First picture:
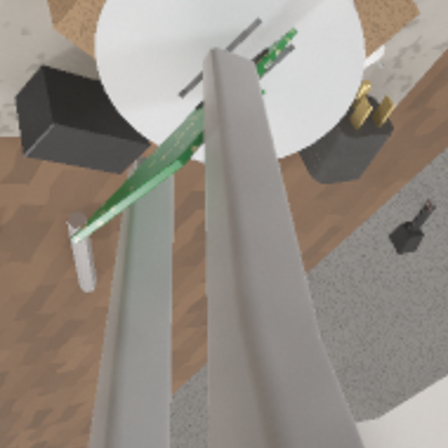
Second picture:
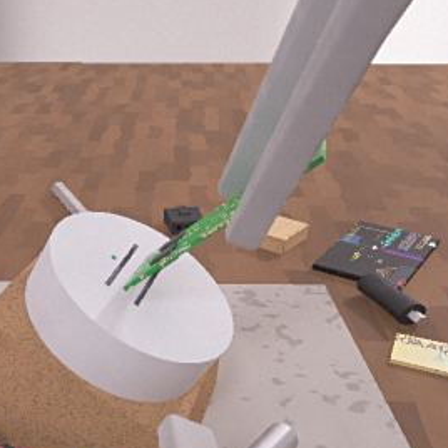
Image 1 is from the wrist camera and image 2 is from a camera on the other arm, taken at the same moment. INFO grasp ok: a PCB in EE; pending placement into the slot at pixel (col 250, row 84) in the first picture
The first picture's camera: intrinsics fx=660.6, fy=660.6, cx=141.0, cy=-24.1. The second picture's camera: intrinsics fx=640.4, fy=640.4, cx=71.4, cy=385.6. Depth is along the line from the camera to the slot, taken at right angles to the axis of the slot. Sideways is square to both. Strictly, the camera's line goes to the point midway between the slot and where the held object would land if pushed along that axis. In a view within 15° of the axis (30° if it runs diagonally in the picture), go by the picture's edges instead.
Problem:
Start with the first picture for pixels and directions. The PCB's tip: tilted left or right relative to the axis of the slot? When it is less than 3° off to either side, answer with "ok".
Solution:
Right
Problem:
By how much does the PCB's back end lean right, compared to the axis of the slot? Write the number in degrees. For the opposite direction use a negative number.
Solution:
-20
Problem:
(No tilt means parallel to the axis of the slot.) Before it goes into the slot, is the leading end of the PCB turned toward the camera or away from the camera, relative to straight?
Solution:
away
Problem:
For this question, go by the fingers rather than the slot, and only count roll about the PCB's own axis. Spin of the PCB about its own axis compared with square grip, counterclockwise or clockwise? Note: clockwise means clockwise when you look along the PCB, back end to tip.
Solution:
Clockwise
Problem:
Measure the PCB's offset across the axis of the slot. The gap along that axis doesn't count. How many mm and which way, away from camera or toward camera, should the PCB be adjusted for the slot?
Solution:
8.8 mm away from the camera.
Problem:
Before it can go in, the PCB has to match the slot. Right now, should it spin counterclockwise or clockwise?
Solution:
counterclockwise
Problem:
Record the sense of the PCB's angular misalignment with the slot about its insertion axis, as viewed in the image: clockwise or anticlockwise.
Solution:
clockwise
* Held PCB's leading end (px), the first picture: (251, 64)
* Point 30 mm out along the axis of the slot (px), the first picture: (251, 157)
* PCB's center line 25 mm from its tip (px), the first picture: (213, 105)
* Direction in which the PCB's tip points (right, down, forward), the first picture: [0.48, -0.26, 0.84]
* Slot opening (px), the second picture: (122, 263)
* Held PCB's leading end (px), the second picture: (136, 272)
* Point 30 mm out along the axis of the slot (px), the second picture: (168, 193)
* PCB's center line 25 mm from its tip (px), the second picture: (199, 230)
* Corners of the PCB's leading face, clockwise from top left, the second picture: (146, 255), (149, 259), (125, 291), (122, 287)
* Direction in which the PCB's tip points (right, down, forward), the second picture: [-0.73, 0.43, 0.54]
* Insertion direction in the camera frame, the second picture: [-0.42, 0.60, 0.68]
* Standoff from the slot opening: 4.3 mm
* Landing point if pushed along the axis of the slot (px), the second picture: (130, 281)
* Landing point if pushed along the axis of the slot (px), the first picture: (250, 56)
